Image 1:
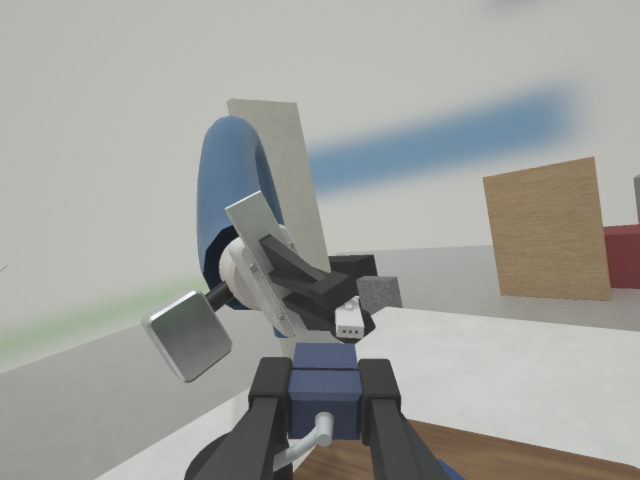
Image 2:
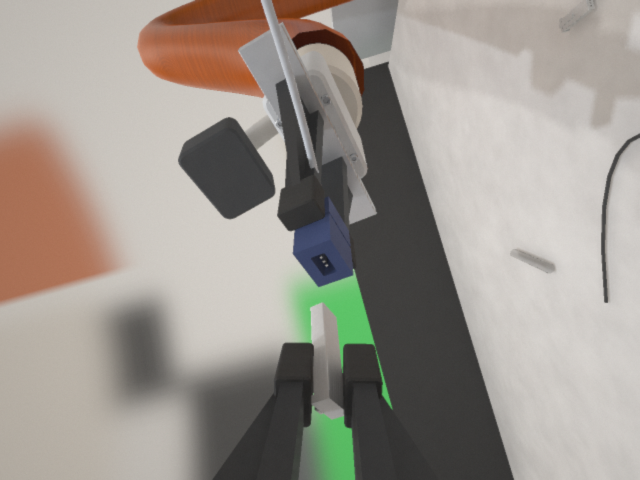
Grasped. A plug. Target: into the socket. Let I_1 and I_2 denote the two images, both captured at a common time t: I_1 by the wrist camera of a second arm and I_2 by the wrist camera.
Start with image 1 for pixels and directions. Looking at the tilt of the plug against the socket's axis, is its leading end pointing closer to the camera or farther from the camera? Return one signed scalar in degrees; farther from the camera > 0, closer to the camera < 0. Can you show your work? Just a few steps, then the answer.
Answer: Leading end at x=350, y=331
20 mm back along its center line: x=347, y=309
If it were straight, that would be at x=347, y=307
The difference has a component of 2.2 px farther from the camera
At about 2.42 px/mm, that's 2.2 / 2.42 = 0.9 mm
Its rear end leans asin(0.9 / 20) = 3° that way, so its leading end points closer to the camera
Answer: -3
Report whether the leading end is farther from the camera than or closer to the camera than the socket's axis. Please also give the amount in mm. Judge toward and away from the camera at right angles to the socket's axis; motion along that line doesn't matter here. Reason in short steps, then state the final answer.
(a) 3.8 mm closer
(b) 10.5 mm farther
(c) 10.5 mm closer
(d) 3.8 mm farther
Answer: Image 1: leading end at x=350, y=331, socket at x=325, y=362
Image 2: leading end at x=323, y=312, socket at x=324, y=264
Let g be the gap along the axis, d the offset away from image 1's camera, and s the offset to the right in image 1
s ≈ 8.5 mm
In image 1 it looks 9.6 mm out along the axis: 0.53 g - 0.85 d + 0.06 s = 9.6
In image 2 it looks -0.4 mm across the axis (right is positive): 0.93 d + 0.37 s = -0.4
Solving: g = 11.0 mm, d = -3.8 mm
Answer: a
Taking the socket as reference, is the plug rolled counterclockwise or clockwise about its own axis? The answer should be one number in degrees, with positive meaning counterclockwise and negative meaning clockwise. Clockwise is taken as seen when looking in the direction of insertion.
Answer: 2
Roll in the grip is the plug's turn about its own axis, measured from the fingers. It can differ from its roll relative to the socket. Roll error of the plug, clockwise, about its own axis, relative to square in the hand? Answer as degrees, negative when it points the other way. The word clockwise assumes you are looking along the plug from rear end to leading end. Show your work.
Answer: Across its leading end, its midline runs from x=336, y=331 to x=364, y=332
Square in the fingers, that would run from x=338, y=337 to x=362, y=326
So it's rolled about 29° counterclockwise
Answer: -29
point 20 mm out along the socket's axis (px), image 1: x=325, y=331
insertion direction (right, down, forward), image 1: [-0.01, 0.21, -0.98]
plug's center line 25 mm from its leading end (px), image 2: x=329, y=391
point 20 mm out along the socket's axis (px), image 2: x=325, y=317
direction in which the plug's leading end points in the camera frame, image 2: [-0.06, -0.64, 0.77]
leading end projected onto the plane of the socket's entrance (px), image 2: x=323, y=284
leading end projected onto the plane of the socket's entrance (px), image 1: x=352, y=349
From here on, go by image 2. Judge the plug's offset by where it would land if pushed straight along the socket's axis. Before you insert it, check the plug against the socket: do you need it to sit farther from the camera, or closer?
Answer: Closer
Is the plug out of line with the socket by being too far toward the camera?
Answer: No
